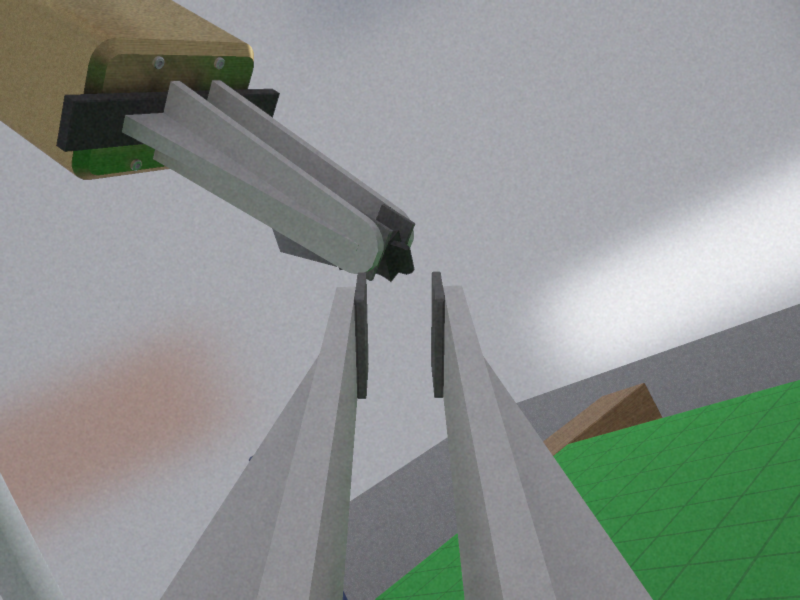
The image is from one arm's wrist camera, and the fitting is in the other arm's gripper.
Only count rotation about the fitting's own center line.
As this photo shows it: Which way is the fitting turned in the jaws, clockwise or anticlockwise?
Anticlockwise
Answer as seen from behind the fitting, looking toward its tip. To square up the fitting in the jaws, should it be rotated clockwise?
No
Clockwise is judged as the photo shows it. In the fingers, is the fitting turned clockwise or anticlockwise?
Anticlockwise
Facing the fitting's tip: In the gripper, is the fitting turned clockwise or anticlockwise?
Anticlockwise
